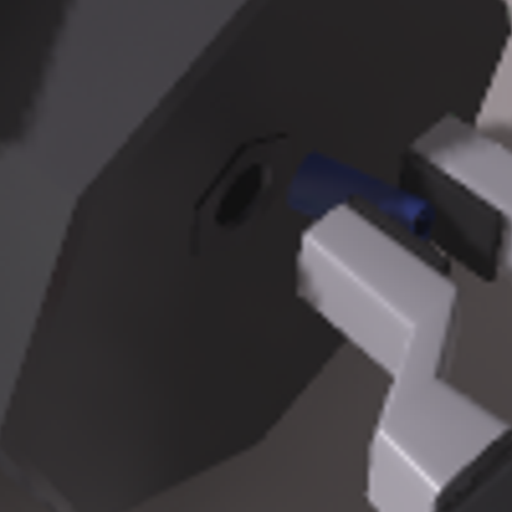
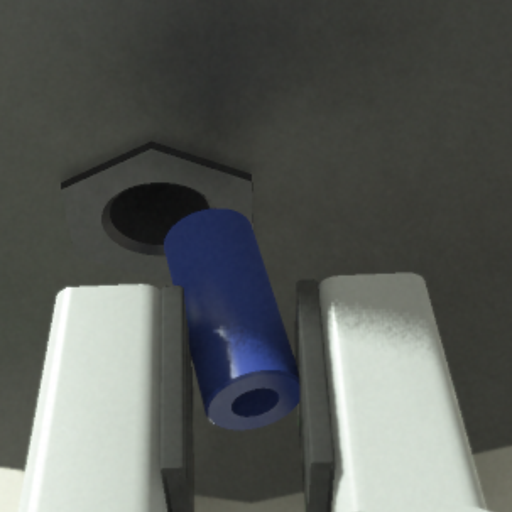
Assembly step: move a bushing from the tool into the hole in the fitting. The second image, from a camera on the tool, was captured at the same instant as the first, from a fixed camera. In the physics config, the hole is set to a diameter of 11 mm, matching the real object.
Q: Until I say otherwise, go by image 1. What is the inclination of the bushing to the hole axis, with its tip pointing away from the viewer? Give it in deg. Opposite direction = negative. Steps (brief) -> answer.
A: Tip at (303,179)
10 mm back along its center line: (362,206)
If it were straight, that would be at (354,216)
The difference has a component of 1.8 px away from the viewer
At about 2.64 px/mm, that's 1.8 / 2.64 = 0.7 mm
Its rear end leans asin(0.7 / 10) = 4° that way, so its tip points toward the viewer
Answer: -4
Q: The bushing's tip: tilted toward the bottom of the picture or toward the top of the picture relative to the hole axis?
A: Down
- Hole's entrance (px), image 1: (243,196)
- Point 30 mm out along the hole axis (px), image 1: (395,307)
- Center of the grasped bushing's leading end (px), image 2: (208,239)
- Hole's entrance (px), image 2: (160,220)
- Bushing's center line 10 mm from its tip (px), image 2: (230,317)
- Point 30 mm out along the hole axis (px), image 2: (158,476)
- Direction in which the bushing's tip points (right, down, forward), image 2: [-0.21, -0.73, 0.65]
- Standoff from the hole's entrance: 7.0 mm
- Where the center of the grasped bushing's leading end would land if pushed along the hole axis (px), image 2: (207,186)
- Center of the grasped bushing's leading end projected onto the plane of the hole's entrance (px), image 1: (268,154)
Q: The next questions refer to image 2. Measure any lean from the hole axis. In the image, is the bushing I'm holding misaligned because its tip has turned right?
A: No
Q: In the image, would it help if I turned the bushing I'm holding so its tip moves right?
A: Yes
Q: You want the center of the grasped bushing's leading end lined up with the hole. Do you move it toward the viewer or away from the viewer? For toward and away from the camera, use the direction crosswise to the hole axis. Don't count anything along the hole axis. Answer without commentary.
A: Away
